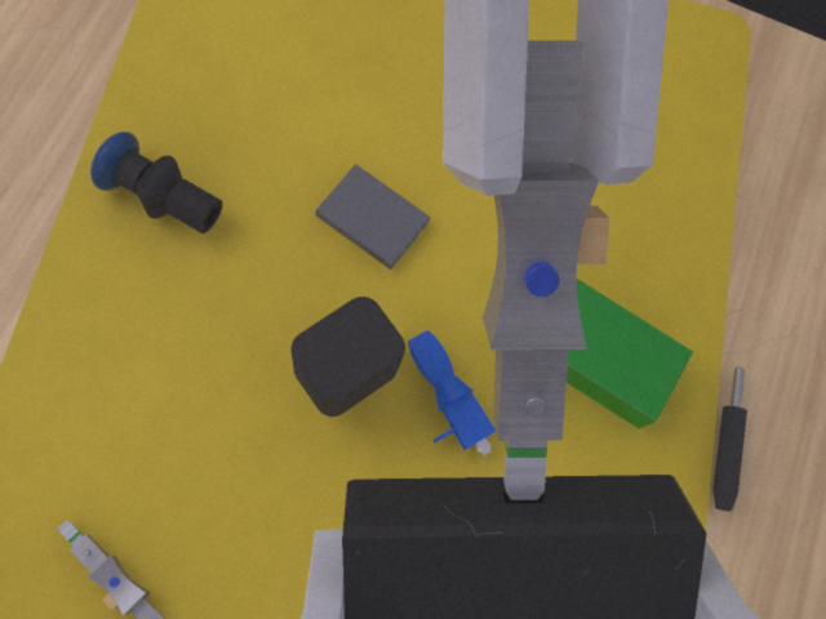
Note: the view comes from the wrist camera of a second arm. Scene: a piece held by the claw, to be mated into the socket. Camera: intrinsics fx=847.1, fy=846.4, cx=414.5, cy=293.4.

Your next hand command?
It's lined up and straight, so slide it straight in.
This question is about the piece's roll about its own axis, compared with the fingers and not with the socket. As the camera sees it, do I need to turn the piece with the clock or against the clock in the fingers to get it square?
against
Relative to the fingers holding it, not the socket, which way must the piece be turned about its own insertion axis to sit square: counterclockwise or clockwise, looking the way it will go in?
Counterclockwise
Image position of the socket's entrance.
(523, 497)
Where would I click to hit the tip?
(523, 495)
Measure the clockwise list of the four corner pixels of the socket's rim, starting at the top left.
(502, 491), (541, 491), (545, 503), (504, 503)
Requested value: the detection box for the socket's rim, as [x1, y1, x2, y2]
[502, 491, 545, 503]
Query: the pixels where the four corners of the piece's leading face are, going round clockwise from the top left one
(509, 492), (535, 492), (537, 499), (511, 499)
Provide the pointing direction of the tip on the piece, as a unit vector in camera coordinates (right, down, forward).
[0.00, 0.94, 0.34]
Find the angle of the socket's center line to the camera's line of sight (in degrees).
57°
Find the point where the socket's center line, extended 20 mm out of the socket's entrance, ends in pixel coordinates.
(531, 345)
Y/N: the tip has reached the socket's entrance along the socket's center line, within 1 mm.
Yes
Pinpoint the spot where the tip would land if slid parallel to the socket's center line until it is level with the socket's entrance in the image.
(523, 497)
